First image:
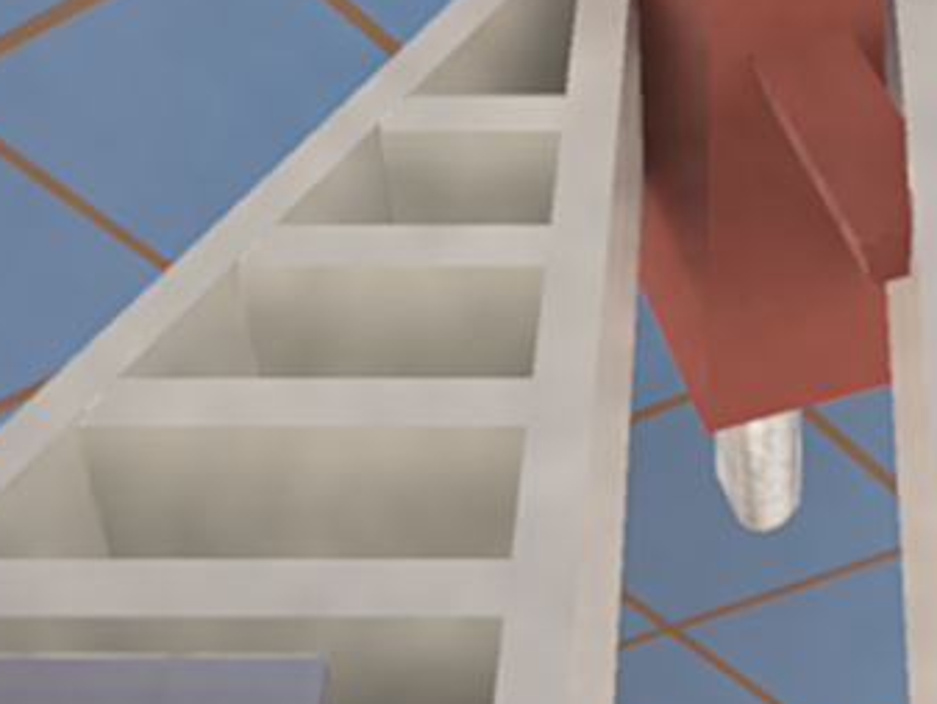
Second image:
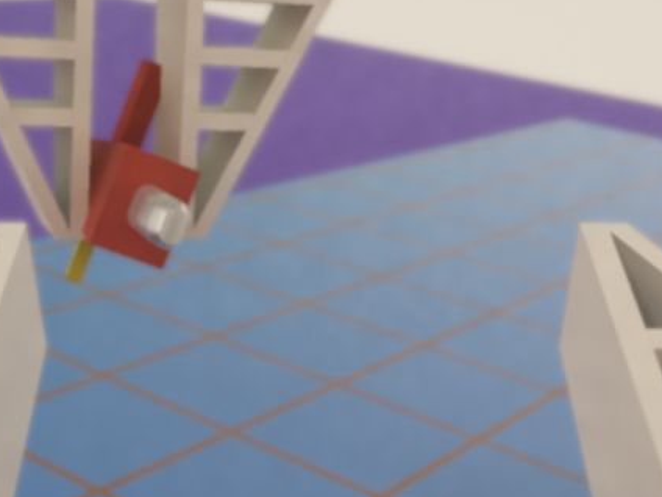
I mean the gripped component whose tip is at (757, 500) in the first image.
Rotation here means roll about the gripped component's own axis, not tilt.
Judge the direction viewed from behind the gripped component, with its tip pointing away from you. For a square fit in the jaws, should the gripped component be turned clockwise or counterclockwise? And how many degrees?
Clockwise, 20 deg
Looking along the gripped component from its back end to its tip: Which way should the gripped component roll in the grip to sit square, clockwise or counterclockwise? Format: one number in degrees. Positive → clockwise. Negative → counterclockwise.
20
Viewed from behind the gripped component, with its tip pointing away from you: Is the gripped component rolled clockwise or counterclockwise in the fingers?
Counterclockwise
